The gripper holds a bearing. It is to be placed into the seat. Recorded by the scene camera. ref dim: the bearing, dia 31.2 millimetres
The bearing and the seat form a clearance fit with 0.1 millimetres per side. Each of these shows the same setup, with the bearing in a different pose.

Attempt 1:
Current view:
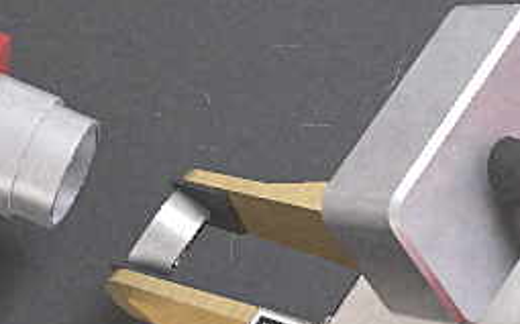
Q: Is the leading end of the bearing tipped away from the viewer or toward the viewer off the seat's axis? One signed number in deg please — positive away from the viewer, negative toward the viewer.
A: -3.5
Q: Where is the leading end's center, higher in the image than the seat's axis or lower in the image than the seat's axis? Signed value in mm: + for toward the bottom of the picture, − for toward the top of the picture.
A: 6.7
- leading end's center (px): (148, 232)
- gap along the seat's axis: 27.0 mm

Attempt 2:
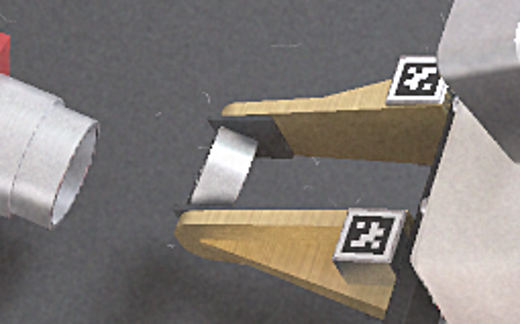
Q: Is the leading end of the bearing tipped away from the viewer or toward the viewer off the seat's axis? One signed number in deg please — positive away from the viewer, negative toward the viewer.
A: -8.2
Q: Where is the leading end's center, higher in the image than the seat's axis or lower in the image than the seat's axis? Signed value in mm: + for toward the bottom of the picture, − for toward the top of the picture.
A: -15.3
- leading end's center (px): (200, 173)
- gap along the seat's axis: 34.2 mm

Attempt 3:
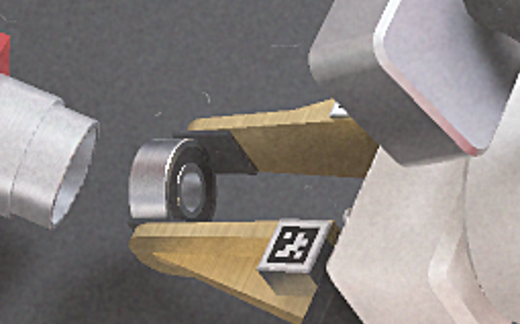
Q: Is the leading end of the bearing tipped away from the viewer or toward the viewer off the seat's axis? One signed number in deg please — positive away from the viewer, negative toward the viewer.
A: 25.7
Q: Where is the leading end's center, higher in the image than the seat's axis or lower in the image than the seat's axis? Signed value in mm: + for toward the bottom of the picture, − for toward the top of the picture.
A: -5.6
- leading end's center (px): (156, 190)
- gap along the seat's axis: 23.8 mm

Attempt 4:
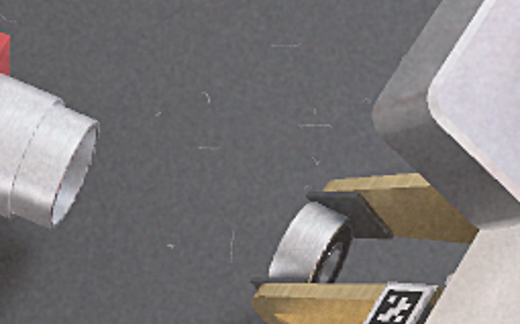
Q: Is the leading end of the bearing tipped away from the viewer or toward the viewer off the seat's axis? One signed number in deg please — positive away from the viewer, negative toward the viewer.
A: 11.5
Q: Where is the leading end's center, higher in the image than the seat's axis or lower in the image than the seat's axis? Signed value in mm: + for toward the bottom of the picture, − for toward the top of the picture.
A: -5.4
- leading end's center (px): (292, 249)
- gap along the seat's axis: 67.6 mm

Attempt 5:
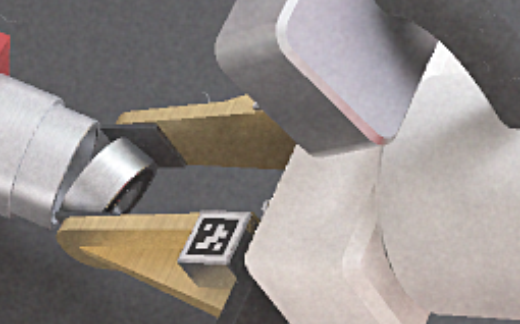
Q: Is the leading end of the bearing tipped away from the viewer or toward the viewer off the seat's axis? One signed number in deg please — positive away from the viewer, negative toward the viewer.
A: 4.5
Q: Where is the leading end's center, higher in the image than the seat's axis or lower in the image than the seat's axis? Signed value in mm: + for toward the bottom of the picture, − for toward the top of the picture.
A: -1.6
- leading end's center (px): (93, 177)
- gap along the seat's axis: 5.9 mm

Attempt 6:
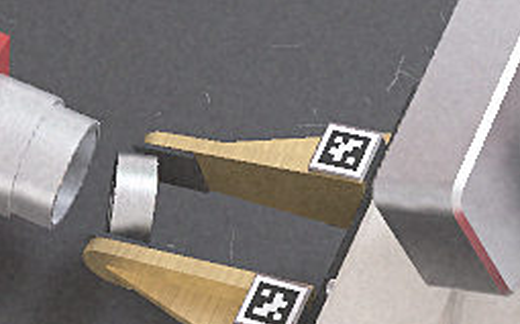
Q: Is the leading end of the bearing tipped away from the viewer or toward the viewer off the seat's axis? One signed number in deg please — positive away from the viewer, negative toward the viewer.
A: -12.1
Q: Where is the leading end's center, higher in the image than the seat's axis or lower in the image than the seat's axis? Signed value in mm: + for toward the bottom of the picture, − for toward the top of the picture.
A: 2.9
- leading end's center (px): (111, 201)
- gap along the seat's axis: 12.4 mm

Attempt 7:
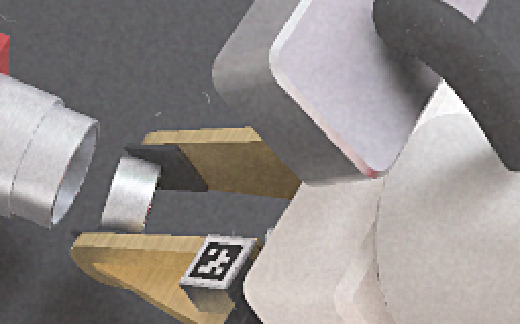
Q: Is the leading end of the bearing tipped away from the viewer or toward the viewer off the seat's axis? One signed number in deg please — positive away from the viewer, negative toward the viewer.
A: -6.3
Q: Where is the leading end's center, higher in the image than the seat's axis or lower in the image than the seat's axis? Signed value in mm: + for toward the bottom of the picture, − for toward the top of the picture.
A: 3.7
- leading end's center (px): (108, 203)
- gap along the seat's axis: 13.1 mm

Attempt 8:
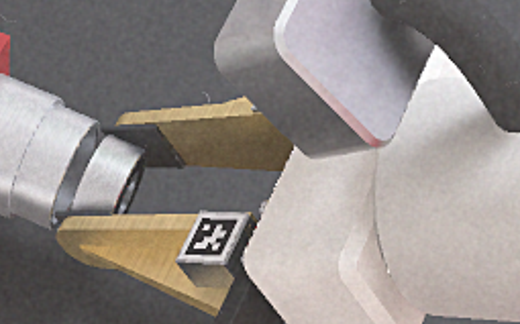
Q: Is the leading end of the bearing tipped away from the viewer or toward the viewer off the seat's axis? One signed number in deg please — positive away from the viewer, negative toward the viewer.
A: 0.0
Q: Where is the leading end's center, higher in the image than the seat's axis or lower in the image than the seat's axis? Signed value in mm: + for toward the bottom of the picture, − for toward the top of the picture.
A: 0.0
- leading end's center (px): (90, 182)
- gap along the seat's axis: 4.9 mm
